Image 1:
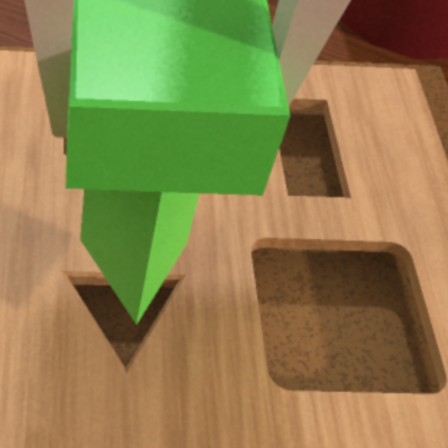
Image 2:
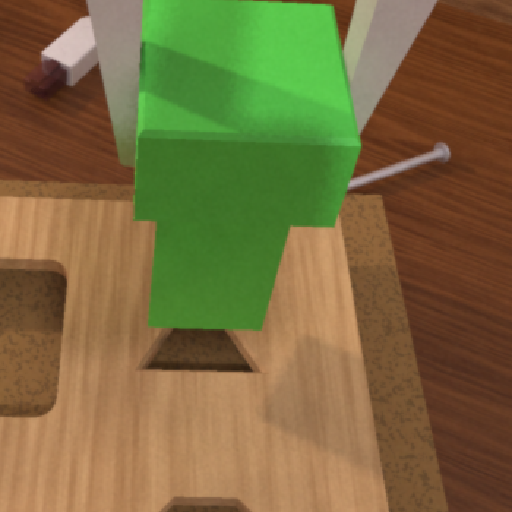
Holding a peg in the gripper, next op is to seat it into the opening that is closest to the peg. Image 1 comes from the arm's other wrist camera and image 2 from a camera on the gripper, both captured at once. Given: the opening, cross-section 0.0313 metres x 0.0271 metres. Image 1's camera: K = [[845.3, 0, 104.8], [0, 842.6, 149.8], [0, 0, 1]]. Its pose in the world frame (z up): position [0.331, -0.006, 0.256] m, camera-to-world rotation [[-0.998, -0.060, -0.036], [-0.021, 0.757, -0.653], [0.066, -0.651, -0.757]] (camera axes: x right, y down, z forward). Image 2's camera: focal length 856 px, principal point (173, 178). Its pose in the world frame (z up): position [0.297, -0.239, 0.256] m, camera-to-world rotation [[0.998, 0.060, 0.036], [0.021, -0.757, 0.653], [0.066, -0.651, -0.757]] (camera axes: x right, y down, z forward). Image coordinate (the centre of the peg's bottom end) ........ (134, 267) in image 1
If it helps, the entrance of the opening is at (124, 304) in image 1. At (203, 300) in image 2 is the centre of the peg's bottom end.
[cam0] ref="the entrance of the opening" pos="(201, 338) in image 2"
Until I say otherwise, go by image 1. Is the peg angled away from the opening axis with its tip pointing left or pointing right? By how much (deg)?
0°

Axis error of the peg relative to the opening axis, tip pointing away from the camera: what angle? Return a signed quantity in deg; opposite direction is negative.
0

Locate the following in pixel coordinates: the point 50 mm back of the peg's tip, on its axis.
(156, 137)

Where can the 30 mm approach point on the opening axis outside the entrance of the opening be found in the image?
(134, 241)

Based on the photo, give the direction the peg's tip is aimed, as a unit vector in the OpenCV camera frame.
[-0.07, 0.65, 0.76]

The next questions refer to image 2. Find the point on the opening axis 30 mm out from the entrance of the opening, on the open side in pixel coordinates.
(212, 273)

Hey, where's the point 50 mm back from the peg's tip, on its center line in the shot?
(226, 167)

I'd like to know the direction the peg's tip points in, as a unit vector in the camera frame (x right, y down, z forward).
[-0.07, 0.65, 0.76]

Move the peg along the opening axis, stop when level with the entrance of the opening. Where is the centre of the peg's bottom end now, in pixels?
(197, 337)

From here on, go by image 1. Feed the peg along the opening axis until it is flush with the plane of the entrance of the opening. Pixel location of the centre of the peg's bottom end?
(128, 304)
